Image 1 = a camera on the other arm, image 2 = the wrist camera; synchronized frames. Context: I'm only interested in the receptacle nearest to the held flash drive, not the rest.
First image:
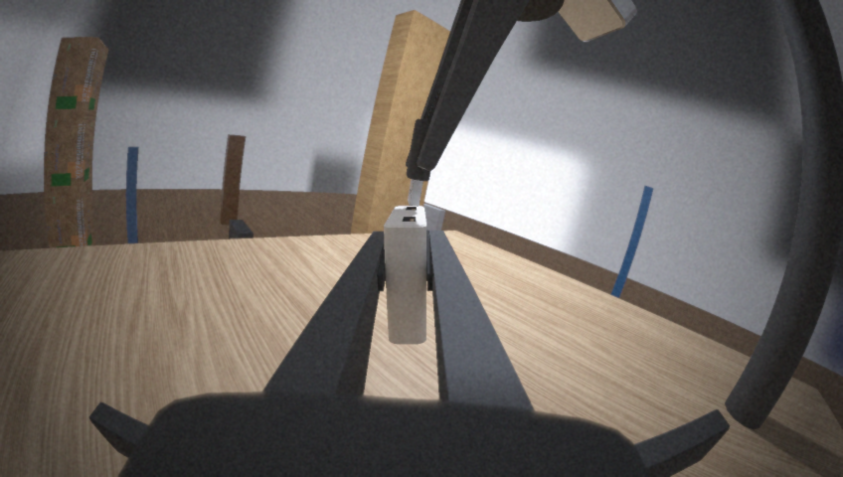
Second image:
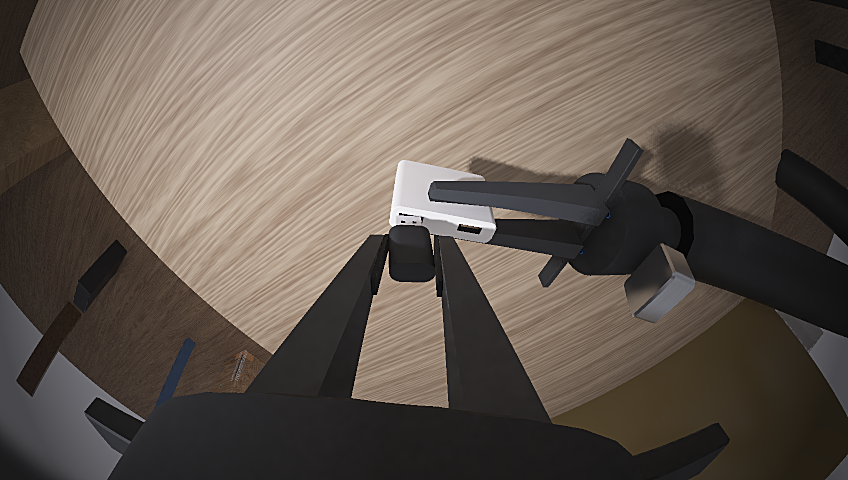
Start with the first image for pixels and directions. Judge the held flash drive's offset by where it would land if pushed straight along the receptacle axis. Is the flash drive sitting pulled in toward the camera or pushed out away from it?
Pushed out away from the camera, 1.4 mm.
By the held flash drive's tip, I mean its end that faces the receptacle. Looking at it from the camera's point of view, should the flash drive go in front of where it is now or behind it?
front
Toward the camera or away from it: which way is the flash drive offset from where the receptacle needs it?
Away
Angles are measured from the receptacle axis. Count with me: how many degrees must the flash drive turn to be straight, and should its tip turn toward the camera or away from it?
4 degrees, toward the camera.
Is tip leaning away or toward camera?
away
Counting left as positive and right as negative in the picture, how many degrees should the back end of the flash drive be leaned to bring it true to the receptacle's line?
10°
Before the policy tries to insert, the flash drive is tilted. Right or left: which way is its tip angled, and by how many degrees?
Left, 10 degrees
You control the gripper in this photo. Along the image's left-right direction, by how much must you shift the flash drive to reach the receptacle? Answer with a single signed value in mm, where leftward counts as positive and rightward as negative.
+0.9 mm
